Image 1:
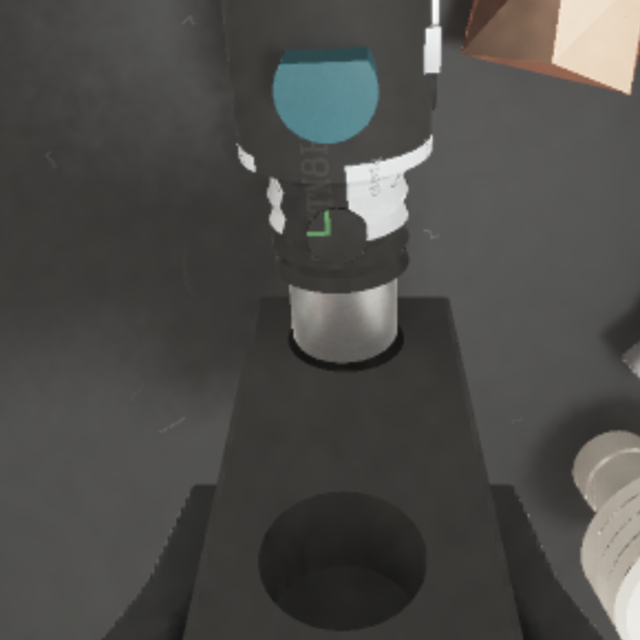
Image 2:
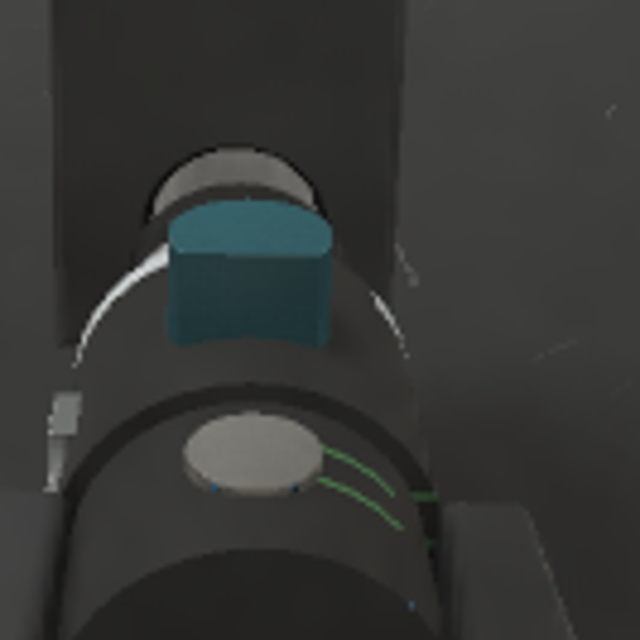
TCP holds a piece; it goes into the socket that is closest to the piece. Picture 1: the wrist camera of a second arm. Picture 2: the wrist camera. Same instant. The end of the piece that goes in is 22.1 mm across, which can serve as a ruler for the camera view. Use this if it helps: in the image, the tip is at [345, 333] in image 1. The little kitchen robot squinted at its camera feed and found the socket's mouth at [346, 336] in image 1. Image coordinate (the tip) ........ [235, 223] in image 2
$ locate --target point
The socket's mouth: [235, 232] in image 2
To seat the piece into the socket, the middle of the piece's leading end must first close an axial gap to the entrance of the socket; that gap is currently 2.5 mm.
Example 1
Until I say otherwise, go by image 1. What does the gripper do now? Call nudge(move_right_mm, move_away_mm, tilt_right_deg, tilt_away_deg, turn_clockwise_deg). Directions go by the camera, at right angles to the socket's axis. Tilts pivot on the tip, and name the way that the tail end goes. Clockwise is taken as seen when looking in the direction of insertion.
nudge(0.1, 2.4, 2, -1, 0)
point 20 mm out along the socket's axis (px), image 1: [345, 255]
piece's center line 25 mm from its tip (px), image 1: [339, 227]
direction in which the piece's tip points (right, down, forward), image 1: [0.04, 0.88, 0.47]
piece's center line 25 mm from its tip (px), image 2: [238, 313]
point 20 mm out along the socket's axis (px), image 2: [231, 300]
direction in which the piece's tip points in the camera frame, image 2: [-0.03, -0.29, 0.96]
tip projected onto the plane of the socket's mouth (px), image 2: [236, 215]
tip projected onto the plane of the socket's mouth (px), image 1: [345, 343]
